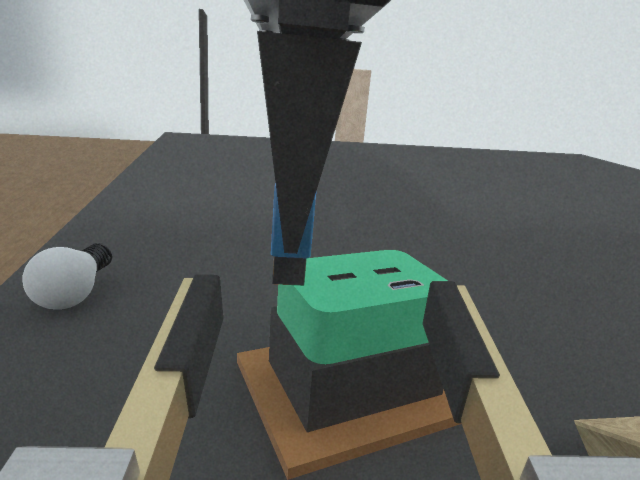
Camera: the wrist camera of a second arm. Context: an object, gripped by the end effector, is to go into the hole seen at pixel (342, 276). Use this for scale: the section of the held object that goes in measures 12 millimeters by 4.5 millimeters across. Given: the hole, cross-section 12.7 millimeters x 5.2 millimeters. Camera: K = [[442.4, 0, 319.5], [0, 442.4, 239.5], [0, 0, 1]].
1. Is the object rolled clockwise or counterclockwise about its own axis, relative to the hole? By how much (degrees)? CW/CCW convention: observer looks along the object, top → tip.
21 degrees clockwise
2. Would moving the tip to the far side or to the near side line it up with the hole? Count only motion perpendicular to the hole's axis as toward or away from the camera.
Far side
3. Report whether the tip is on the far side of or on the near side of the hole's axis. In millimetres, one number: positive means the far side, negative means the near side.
-25.6
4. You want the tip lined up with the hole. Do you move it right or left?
Right
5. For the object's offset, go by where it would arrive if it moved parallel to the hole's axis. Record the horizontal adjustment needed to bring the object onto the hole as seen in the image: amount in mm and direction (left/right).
21.4 mm right
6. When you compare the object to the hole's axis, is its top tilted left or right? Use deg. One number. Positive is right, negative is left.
1
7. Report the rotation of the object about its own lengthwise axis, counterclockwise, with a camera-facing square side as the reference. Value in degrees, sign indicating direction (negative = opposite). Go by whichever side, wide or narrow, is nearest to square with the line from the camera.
2
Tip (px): (288, 282)
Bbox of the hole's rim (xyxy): [326, 272, 357, 280]
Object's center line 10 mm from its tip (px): (290, 258)
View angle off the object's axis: 65 degrees
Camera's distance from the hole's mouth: 19.4 cm
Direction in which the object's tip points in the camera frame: [-0.09, 0.94, 0.32]
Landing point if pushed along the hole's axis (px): (287, 300)
